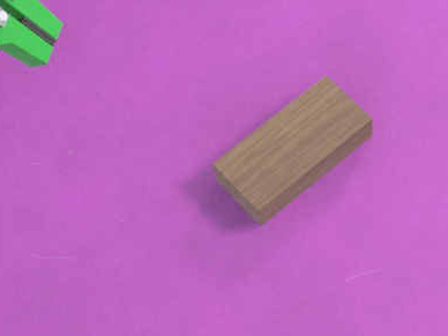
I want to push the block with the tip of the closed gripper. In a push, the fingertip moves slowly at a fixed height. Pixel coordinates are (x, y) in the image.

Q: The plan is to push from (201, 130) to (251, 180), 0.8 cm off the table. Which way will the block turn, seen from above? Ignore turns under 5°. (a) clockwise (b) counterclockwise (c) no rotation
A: b
